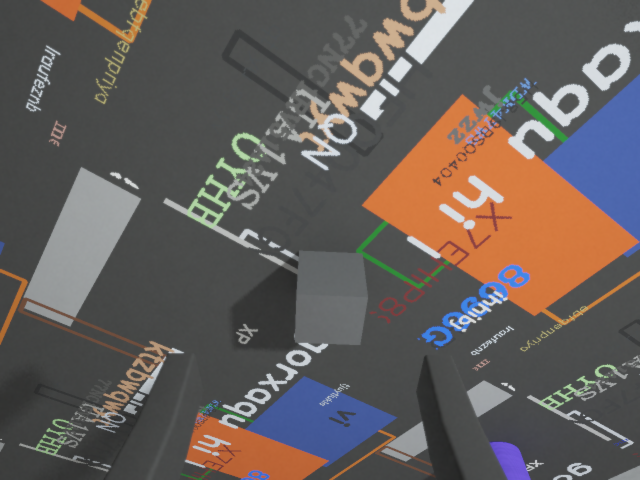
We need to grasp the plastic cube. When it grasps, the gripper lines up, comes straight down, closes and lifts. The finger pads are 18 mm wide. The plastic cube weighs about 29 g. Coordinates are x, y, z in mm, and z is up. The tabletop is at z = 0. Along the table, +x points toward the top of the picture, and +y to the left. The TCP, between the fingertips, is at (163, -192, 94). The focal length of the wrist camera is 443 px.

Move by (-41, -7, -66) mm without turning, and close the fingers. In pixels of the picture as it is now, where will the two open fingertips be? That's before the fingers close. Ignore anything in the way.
(259, 312) and (398, 313)

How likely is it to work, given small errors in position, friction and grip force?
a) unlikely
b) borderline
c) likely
c
